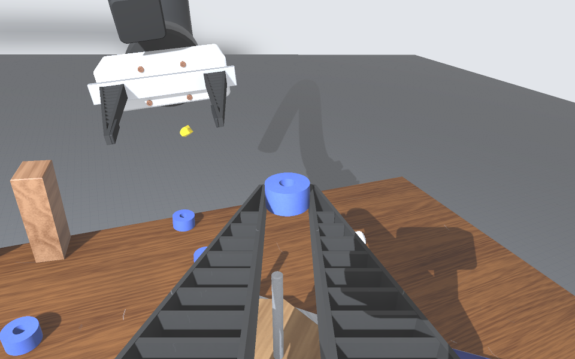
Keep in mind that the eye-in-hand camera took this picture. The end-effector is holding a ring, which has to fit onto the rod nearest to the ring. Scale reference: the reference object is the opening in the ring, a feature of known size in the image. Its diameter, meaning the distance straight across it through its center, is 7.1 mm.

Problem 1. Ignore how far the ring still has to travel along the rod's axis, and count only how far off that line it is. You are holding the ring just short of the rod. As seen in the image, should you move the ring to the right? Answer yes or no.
No

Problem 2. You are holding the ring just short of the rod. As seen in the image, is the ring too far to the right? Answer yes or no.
Yes

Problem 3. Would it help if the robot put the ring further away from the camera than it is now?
Yes

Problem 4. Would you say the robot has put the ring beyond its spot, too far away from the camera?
No

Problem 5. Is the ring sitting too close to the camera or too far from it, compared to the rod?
Too close
